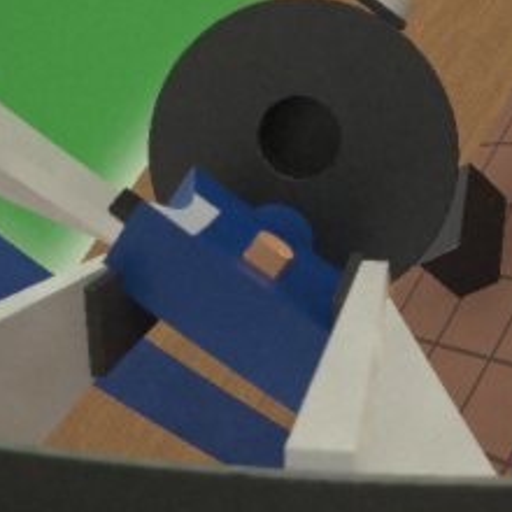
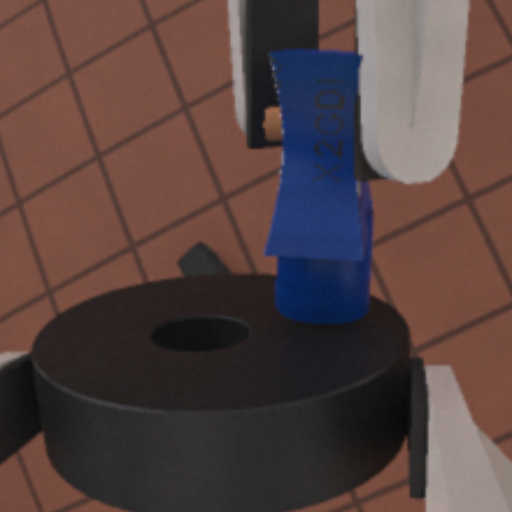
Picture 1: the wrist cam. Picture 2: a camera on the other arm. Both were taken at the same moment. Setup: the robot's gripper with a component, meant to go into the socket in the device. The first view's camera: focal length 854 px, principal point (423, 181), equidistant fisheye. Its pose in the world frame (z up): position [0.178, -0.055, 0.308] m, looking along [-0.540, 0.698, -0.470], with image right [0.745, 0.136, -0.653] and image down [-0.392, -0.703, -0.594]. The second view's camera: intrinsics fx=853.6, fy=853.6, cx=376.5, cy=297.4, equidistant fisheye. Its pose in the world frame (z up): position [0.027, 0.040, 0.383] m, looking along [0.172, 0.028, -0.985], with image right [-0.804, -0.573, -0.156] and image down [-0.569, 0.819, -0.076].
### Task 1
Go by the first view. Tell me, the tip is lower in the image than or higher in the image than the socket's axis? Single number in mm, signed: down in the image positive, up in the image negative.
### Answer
21.0

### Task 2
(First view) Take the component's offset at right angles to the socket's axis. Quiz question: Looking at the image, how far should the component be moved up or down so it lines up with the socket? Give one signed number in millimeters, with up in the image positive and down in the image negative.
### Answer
+21.0 mm

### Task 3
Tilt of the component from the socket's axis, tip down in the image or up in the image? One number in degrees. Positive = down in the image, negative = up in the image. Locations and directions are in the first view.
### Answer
-3

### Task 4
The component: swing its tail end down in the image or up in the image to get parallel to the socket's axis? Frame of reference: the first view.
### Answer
up

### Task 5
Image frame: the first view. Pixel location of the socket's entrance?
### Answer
(298, 138)

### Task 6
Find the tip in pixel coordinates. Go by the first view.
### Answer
(276, 242)

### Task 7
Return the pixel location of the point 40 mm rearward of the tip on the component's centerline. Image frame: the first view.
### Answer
(232, 307)

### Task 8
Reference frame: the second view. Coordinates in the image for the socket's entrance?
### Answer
(200, 332)

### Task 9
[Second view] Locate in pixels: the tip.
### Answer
(322, 309)

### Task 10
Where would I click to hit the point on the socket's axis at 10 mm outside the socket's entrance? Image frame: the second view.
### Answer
(197, 274)

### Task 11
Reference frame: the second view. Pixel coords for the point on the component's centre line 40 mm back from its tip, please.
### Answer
(331, 75)

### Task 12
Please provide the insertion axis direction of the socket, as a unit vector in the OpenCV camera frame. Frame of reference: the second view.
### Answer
[-0.01, 0.95, 0.32]

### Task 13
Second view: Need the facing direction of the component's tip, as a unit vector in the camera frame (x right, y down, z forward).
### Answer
[-0.05, 0.95, 0.30]

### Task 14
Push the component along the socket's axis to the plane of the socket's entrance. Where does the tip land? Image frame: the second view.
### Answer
(322, 317)

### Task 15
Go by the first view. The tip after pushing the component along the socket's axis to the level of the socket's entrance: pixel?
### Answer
(277, 240)
